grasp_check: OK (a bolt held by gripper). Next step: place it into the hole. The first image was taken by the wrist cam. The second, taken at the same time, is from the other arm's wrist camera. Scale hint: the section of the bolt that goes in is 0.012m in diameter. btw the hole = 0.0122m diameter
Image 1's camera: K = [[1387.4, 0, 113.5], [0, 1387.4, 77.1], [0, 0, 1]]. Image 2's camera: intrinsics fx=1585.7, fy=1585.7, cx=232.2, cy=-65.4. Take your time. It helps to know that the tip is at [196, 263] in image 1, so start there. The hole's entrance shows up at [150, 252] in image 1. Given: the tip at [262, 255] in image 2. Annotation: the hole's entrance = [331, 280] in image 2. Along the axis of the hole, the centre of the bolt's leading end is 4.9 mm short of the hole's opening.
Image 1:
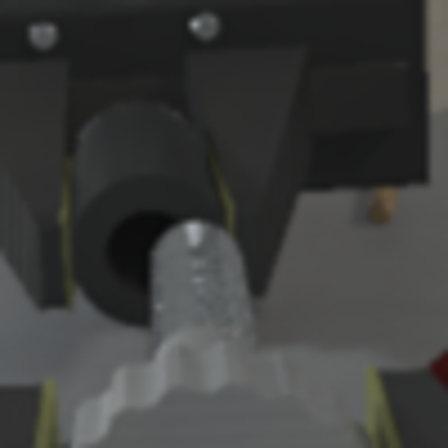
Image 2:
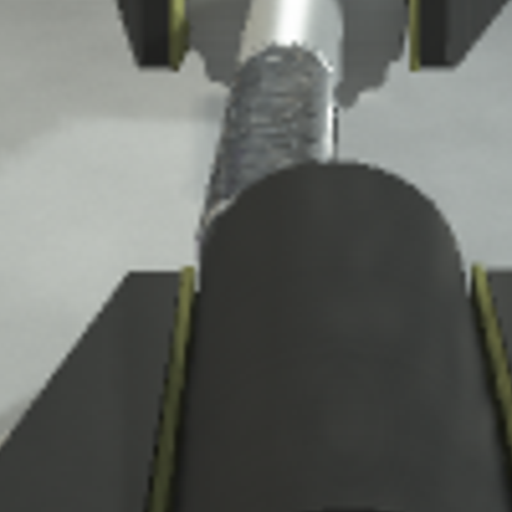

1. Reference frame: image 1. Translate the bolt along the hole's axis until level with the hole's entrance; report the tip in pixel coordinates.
[193, 252]

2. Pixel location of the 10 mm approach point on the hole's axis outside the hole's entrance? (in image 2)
[329, 225]

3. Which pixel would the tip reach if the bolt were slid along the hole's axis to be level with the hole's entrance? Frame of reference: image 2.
[260, 283]

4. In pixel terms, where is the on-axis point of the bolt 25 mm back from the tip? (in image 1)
[202, 333]

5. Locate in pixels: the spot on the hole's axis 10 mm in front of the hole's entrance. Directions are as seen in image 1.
[153, 277]

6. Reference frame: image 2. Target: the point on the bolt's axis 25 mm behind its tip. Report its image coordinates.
[278, 137]

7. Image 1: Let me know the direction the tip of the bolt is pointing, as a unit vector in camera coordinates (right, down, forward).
[0.03, -0.19, 0.98]

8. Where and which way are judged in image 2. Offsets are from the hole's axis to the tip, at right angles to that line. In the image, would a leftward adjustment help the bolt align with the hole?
No

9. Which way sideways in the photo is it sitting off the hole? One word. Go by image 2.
left

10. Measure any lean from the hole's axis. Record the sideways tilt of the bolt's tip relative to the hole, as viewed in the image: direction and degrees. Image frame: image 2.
Left, 2.8°

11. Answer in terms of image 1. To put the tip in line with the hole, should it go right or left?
left

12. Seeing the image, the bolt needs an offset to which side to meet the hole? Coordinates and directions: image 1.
The left
